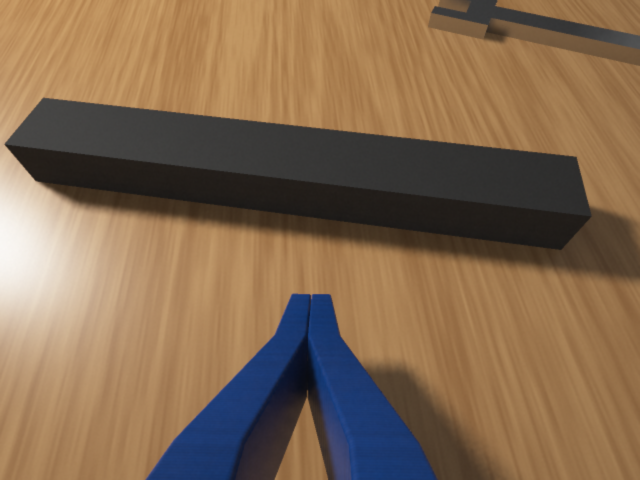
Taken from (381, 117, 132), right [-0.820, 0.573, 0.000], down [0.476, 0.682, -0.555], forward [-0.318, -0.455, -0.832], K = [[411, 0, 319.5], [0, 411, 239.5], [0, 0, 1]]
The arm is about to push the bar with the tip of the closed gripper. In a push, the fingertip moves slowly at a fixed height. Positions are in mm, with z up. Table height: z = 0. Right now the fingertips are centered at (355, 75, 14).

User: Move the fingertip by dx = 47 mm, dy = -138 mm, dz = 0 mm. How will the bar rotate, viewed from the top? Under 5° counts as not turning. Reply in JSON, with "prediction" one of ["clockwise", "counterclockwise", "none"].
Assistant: {"prediction": "clockwise"}

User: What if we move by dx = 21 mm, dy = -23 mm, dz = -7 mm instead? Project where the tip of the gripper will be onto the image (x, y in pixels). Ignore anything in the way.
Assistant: (219, 310)
